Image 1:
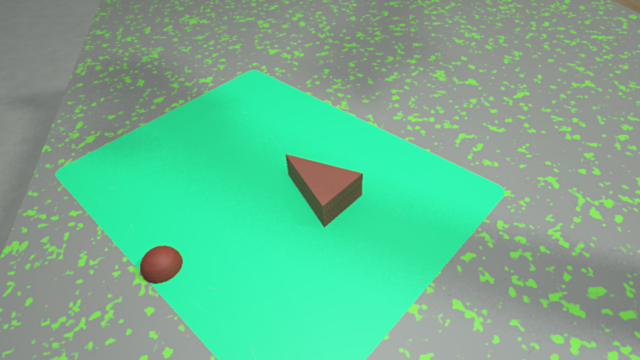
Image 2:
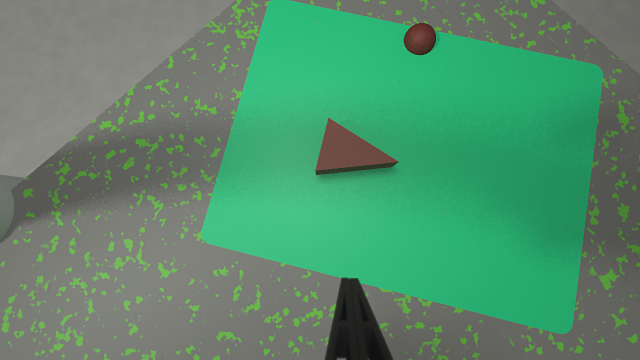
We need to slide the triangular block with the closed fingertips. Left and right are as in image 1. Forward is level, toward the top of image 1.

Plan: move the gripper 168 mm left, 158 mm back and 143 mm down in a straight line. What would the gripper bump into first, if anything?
Nothing
